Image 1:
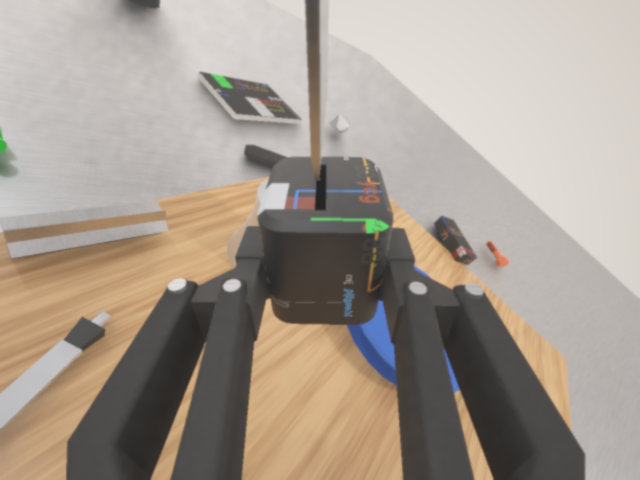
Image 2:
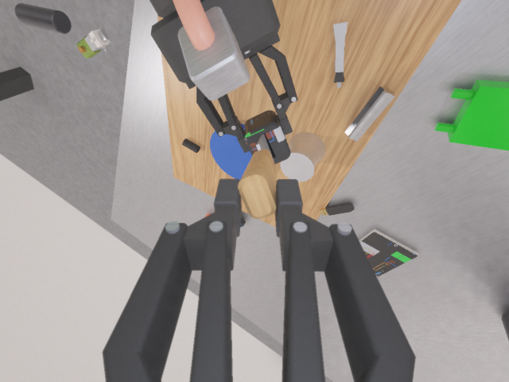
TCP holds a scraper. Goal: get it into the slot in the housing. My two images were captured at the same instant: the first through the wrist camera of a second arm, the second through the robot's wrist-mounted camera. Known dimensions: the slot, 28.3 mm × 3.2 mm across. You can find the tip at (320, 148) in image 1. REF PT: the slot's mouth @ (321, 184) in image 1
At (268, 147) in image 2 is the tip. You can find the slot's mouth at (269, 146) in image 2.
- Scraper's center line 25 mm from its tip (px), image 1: (319, 45)
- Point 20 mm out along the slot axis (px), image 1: (321, 117)
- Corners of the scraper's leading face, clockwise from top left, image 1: (321, 121), (324, 121), (319, 180), (314, 180)
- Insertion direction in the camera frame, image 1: [0.00, 0.78, 0.63]
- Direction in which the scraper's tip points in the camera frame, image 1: [0.01, 0.56, 0.83]
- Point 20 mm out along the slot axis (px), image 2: (270, 155)
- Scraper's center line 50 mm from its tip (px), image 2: (265, 158)
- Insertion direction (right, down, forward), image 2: [-0.03, -0.57, 0.82]
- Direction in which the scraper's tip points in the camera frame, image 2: [0.09, -0.33, 0.94]
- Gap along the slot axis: 13.5 mm
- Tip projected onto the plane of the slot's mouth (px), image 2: (267, 141)
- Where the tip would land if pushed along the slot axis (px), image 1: (320, 193)
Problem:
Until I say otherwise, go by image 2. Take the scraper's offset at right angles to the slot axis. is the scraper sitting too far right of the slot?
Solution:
no
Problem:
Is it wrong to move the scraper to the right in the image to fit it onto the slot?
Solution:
No
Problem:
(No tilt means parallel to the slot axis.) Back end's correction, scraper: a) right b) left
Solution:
a
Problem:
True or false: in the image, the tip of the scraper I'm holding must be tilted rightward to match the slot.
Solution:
False
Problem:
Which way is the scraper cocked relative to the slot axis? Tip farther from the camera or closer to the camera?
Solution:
Farther
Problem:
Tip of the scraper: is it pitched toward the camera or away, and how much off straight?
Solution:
Away, 16.1°
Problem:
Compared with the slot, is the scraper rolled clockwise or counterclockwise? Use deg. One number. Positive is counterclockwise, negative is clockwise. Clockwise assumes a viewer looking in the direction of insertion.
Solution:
-2.8
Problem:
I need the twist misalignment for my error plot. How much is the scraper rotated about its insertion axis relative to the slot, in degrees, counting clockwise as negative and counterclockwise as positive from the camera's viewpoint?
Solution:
-2.8°
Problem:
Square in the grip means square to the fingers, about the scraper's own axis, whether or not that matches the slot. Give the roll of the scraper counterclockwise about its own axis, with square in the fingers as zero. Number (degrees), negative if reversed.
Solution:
21.7
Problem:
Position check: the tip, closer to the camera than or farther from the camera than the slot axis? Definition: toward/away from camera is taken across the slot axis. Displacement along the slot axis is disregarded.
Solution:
Closer
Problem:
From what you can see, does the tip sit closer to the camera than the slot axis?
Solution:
Yes
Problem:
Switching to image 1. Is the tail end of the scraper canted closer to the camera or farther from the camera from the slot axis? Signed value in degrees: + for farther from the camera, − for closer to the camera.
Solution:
-16.5
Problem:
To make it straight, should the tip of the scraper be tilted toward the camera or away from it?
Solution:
The tip should be tilted 16.5° toward the camera.
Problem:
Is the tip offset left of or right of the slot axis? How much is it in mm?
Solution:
Left, 0.3 mm
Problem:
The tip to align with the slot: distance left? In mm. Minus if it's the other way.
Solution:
-0.3
